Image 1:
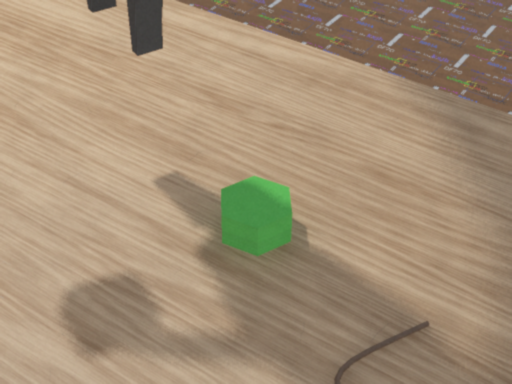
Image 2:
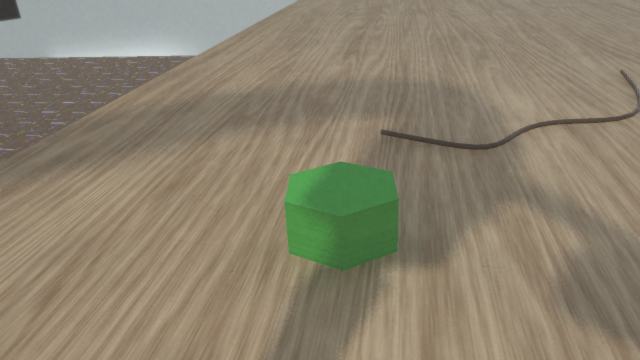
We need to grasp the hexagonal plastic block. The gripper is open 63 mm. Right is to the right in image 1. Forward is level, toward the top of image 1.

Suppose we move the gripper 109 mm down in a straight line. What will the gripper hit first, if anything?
Nothing
